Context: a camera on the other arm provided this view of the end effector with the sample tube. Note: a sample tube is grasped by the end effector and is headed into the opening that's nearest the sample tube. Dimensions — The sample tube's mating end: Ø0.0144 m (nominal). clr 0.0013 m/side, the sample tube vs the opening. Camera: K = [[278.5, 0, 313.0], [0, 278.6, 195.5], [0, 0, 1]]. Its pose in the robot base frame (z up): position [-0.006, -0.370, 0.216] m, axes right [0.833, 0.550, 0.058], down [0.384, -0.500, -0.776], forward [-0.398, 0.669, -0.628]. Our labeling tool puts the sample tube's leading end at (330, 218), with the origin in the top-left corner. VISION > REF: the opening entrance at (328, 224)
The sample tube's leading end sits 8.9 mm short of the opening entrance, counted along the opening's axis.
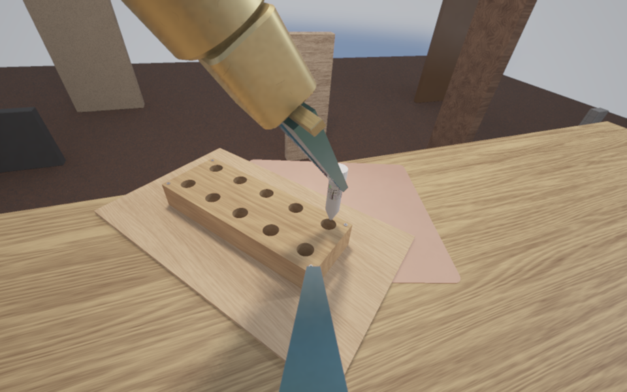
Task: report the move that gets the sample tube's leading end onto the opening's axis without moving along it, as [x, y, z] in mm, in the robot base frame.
[-2.0, 0.1, 0.0]
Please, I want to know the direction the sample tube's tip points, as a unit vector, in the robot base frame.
[0.01, -0.05, -1.00]
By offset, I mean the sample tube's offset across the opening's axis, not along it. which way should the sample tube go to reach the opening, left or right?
left
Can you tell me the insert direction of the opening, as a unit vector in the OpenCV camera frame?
[-0.06, 0.78, 0.63]
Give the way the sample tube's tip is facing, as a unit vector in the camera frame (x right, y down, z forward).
[-0.07, 0.80, 0.59]
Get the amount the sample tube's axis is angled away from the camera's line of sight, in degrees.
49°
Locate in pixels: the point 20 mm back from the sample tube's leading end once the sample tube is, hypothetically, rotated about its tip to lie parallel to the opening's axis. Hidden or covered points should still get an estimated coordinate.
(332, 204)
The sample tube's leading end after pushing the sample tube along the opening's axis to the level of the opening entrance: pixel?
(330, 224)
